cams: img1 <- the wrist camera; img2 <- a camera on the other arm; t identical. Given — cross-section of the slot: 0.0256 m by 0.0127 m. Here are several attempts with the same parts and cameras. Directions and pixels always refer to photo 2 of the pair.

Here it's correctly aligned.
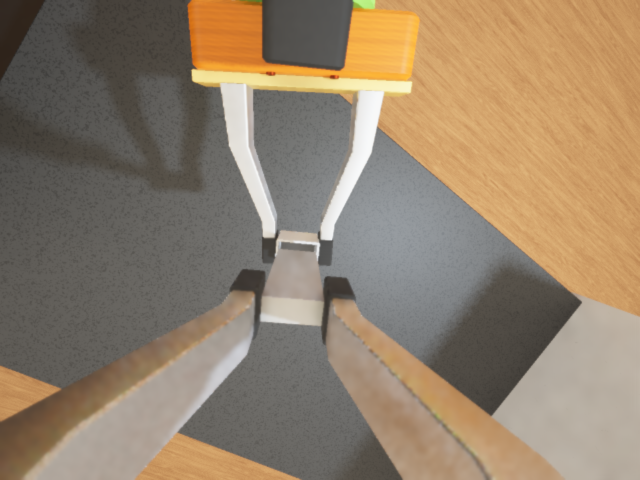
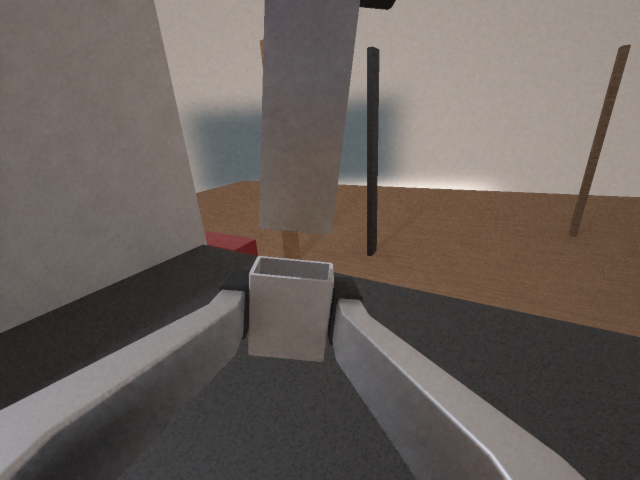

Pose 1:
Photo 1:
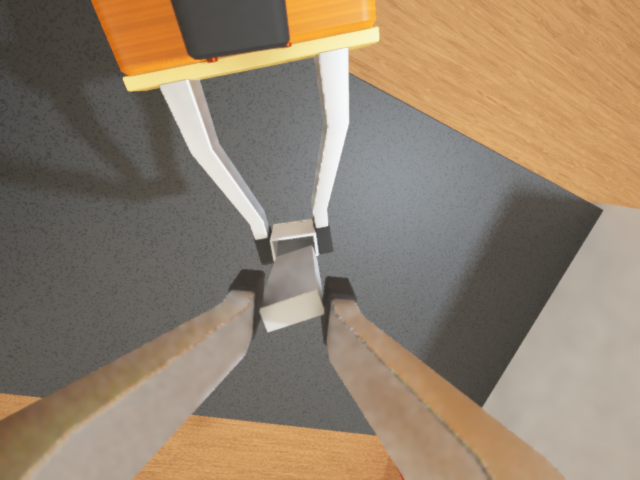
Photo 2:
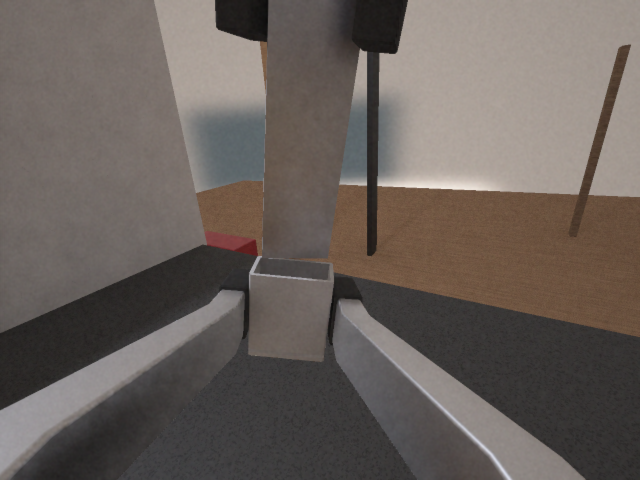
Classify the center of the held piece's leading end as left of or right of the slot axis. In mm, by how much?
0.2 mm left
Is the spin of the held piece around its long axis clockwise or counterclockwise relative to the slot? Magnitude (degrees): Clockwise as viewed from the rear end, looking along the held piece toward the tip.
11 degrees counterclockwise
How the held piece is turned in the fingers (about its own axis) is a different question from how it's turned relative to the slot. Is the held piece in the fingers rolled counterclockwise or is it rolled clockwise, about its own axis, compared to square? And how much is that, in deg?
24 degrees counterclockwise
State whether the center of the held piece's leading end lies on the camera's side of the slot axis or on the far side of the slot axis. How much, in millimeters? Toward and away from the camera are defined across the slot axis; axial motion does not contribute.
5.6 mm to the far side
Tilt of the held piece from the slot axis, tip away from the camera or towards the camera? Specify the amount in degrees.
7 degrees away
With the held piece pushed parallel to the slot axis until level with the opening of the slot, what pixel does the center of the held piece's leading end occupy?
(293, 261)
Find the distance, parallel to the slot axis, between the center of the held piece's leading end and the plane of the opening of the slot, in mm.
4.2 mm
